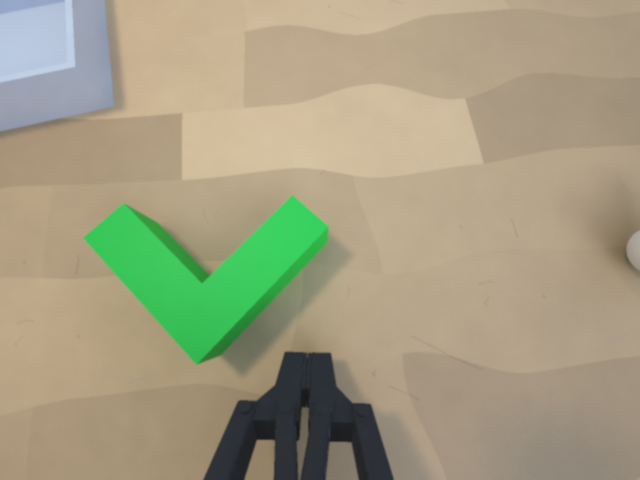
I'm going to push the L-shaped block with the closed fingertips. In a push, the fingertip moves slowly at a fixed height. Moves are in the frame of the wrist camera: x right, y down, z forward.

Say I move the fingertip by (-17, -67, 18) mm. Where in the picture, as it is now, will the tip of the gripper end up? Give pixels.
(278, 221)

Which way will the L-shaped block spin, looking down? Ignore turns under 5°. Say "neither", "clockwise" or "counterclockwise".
counterclockwise

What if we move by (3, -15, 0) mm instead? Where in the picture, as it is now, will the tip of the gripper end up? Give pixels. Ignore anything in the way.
(314, 329)
